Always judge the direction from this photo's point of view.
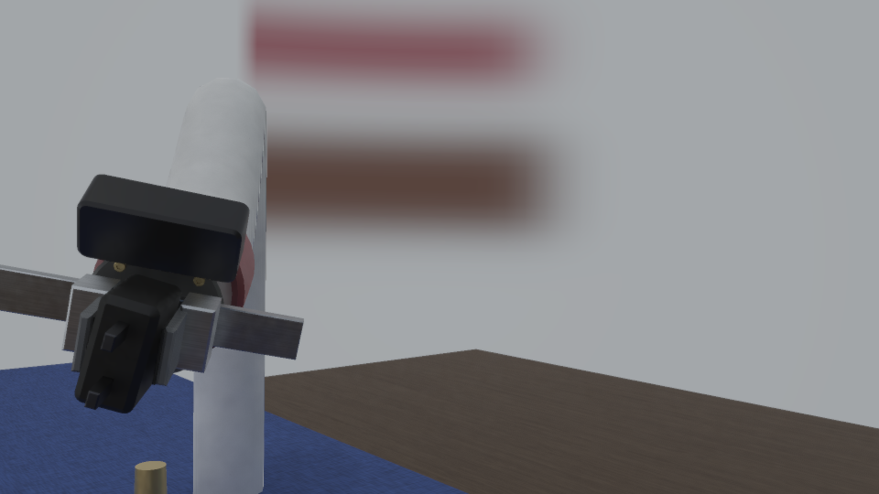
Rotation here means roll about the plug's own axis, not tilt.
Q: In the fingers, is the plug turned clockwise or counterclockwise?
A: Clockwise
